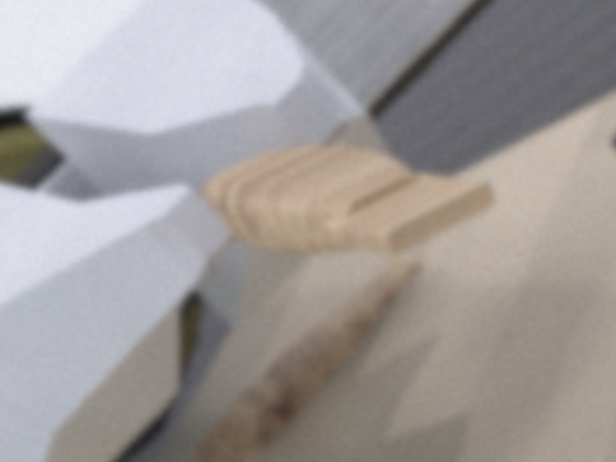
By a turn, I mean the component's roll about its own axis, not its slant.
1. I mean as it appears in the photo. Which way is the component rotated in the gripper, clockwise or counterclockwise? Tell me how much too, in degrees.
clockwise, 18 deg

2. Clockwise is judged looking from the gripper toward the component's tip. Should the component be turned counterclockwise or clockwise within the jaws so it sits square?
clockwise

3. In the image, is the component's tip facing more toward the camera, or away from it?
toward
